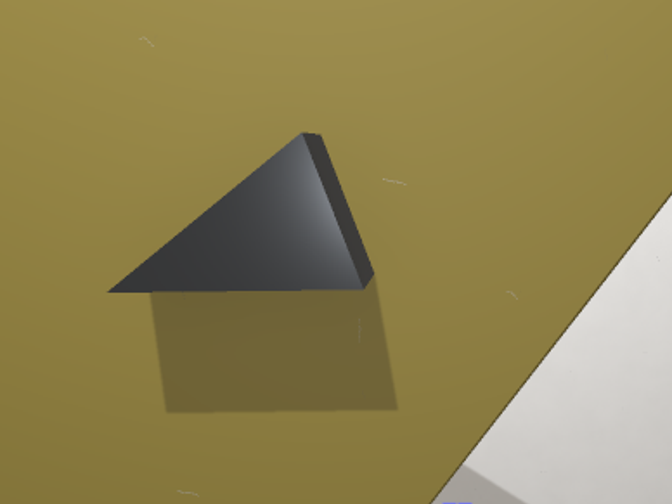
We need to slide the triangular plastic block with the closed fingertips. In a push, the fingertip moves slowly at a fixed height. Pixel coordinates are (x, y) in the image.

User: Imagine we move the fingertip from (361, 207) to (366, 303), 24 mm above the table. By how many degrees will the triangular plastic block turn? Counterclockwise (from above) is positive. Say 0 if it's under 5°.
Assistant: -7
